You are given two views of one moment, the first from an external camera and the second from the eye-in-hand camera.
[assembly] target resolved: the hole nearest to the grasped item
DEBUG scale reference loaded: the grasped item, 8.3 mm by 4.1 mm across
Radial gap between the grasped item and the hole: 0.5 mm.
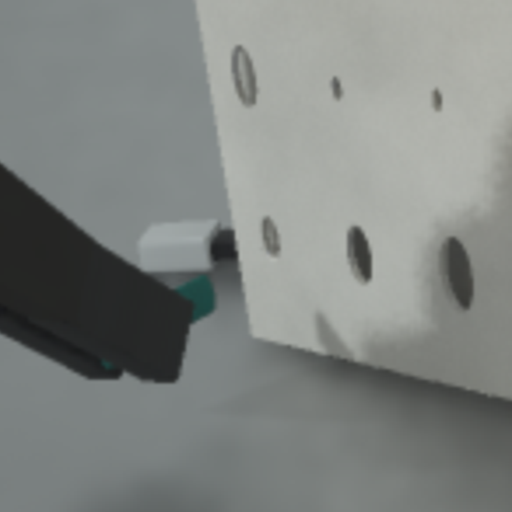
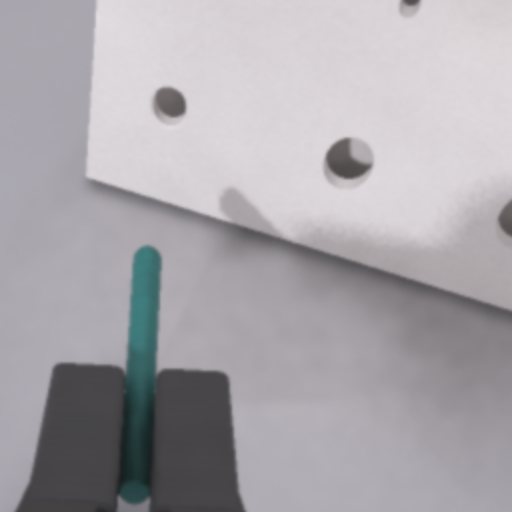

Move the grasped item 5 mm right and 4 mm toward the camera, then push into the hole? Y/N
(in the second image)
No. That move goes the wrong way. Swing the grasped item's rear end 14.4 degrees left and 4.0 degrees away from the camera, pivoting on its tip. Roll it 3.1 degrees clockwise, as seen from its rear end. Move the grasped item 5 mm left and 4 mm toward the camera. Then guide it straight in.
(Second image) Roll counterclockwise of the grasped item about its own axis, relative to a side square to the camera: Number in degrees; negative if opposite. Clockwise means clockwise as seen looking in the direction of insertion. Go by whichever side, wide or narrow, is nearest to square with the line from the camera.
0.0
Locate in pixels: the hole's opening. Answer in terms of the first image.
(269, 238)
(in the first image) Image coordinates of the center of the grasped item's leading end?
(207, 293)
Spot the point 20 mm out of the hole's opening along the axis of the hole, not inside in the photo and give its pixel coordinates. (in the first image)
(199, 265)
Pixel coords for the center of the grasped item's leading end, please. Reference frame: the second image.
(147, 260)
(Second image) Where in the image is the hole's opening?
(168, 108)
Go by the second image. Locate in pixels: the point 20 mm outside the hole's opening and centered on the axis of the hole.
(126, 219)
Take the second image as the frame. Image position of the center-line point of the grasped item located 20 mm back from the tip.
(140, 387)
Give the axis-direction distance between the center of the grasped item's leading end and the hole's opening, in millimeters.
23 mm
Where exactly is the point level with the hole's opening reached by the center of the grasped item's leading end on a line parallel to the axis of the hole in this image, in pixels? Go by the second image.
(193, 135)
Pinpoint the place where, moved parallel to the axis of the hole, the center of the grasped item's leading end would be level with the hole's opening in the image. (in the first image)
(286, 261)
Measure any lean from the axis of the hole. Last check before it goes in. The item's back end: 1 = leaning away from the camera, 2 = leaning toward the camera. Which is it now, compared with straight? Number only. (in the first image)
2
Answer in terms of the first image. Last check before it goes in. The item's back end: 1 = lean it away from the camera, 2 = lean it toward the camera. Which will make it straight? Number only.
1
